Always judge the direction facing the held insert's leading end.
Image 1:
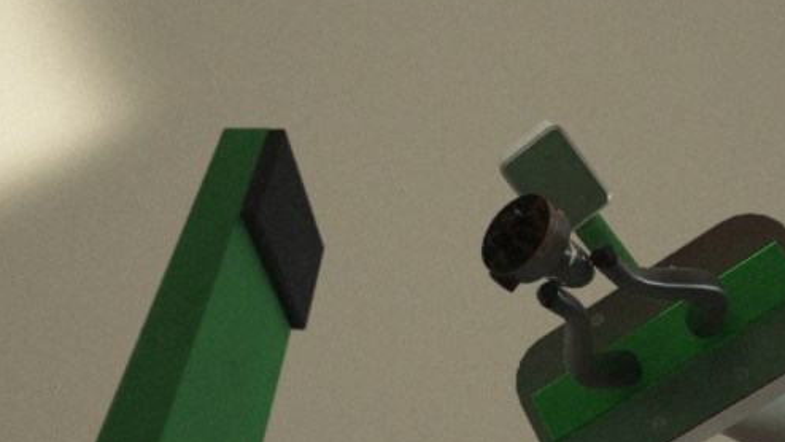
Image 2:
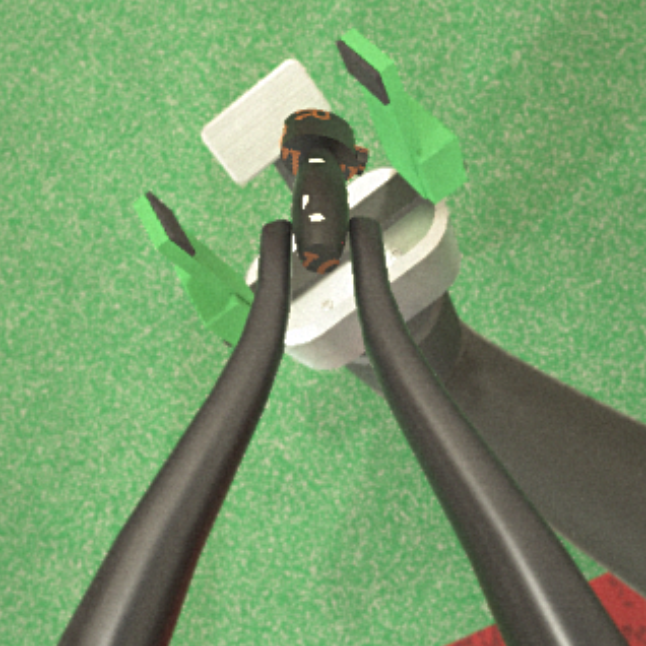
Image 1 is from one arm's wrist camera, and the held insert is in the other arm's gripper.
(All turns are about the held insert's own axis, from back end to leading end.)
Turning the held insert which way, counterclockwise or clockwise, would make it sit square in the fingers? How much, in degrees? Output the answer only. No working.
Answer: clockwise, 20.0°
